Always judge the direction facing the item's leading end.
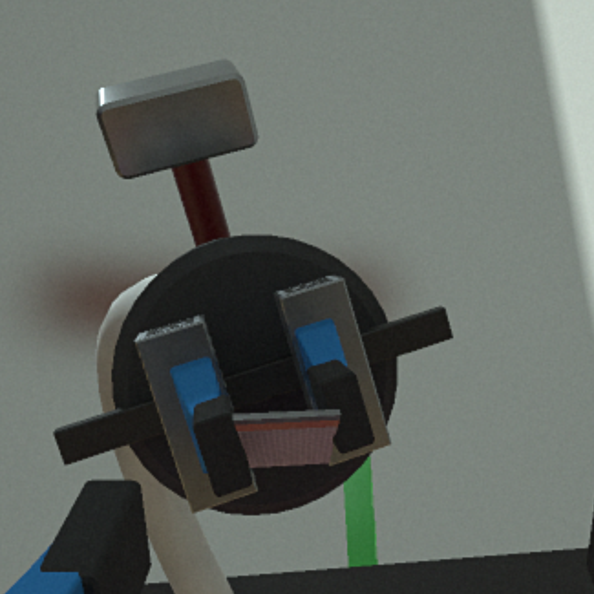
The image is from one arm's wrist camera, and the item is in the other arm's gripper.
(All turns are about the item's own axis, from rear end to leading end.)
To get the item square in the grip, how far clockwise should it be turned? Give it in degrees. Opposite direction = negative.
-15.8

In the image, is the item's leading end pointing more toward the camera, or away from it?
Toward
